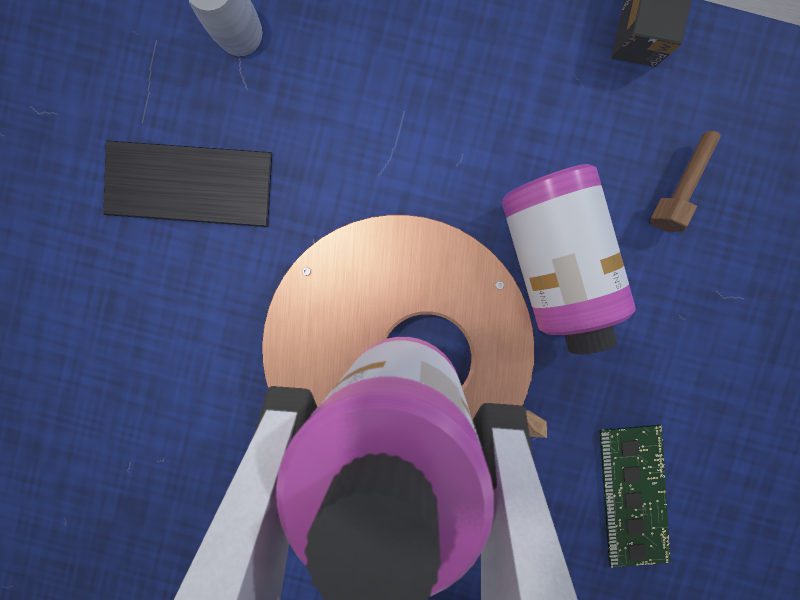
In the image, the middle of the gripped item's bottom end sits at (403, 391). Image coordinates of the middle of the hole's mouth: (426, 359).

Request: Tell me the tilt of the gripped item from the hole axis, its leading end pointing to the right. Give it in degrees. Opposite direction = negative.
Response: +3

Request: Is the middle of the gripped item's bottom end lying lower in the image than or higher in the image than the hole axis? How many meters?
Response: 0.0024 m lower

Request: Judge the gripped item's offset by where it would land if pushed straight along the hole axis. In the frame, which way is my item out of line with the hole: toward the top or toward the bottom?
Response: bottom

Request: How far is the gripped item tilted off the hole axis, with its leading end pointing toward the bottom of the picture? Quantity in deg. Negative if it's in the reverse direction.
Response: -1
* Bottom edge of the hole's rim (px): (426, 403)
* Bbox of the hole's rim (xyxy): [381, 314, 471, 403]
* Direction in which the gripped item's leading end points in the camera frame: [0.08, -0.07, 0.99]
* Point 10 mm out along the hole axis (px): (427, 364)

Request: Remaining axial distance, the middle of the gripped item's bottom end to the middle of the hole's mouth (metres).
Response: Unclear from nearly end-on: probably 0.0370 to 0.0560 m. A side view would help.
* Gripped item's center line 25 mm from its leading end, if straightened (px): (403, 416)
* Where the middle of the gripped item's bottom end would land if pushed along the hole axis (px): (403, 364)
